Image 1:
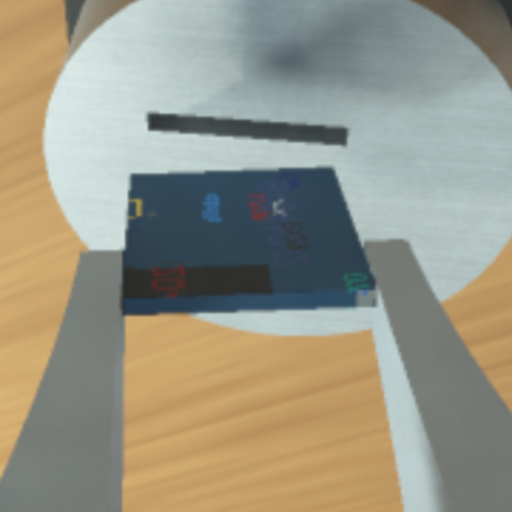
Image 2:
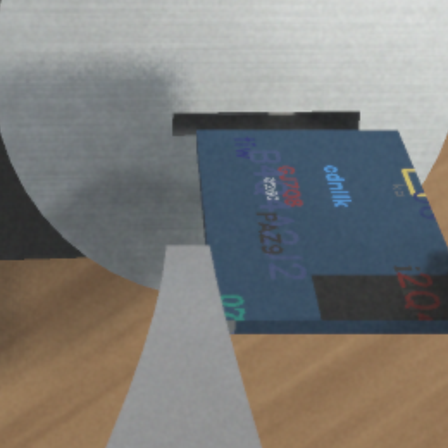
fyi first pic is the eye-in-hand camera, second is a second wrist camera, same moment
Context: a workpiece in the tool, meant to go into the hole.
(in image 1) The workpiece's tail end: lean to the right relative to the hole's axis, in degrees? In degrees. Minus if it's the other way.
6
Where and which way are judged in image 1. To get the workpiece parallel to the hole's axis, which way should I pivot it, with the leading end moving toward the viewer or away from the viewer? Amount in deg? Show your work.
Leading end at (231, 178)
30 mm back along its center line: (247, 293)
If it were straight, that would be at (201, 377)
The difference has a component of 73.1 px toward the viewer
At about 6.75 px/mm, that's 73.1 / 6.75 = 10.8 mm
Its tail end leans asin(10.8 / 30) = 21° that way, so its leading end points away from the viewer
Answer: 21 degrees toward
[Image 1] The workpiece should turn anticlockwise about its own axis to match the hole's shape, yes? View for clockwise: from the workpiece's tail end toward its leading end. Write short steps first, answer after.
Across its leading end, its midline runs from (130, 181) to (333, 174)
Matched to the hole, that would run from (130, 177) to (333, 178)
So it's rolled about 3° anticlockwise
Answer: no
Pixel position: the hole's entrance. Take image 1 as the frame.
(246, 129)
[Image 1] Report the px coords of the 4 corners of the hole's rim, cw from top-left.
(146, 112), (348, 127), (346, 146), (147, 130)
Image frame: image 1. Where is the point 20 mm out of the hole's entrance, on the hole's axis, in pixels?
(229, 242)
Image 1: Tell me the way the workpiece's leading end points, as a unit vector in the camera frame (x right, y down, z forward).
[0.01, -0.32, 0.95]
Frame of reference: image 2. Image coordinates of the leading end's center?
(296, 136)
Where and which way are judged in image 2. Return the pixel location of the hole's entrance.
(267, 123)
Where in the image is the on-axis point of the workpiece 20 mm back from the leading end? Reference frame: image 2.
(323, 243)
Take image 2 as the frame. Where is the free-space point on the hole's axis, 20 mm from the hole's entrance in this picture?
(320, 160)
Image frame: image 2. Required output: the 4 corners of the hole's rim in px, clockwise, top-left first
(172, 112), (360, 111), (358, 133), (172, 135)
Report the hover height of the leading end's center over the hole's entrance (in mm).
9.0
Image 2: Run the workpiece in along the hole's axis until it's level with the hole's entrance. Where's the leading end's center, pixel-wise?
(274, 121)
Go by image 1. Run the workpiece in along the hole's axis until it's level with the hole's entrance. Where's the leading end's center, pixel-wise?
(239, 129)
